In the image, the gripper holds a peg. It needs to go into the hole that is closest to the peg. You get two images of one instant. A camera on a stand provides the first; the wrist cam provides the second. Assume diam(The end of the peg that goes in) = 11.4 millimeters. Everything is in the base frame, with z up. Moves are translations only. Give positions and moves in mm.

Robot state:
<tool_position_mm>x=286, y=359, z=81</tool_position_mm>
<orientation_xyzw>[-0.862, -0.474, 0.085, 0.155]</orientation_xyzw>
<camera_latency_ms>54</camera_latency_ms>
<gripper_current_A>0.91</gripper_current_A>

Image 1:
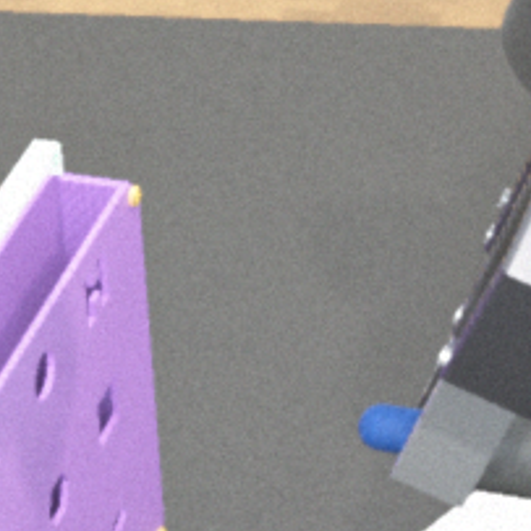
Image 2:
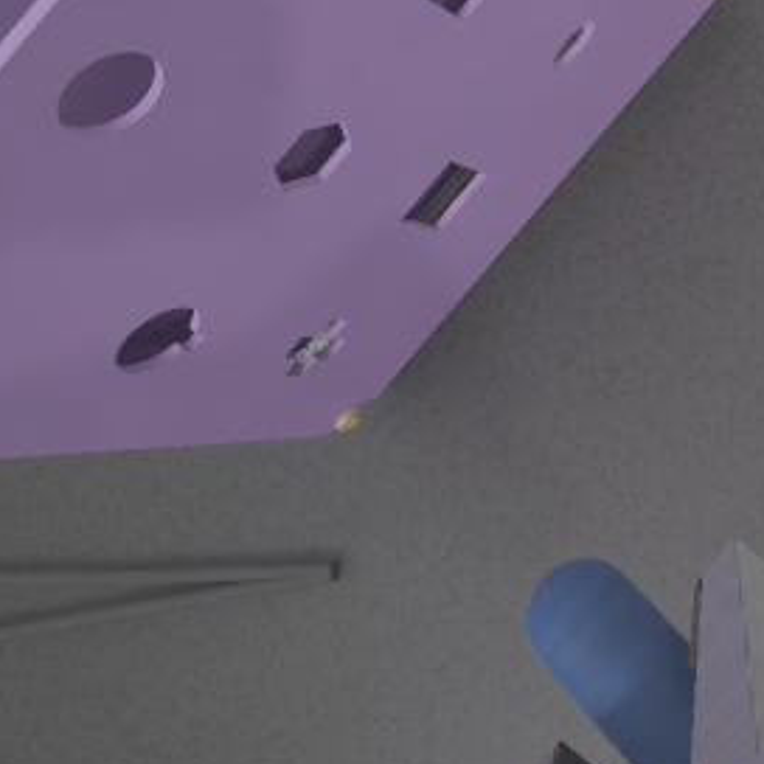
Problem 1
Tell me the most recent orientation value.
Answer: [-0.862, -0.474, 0.085, 0.155]
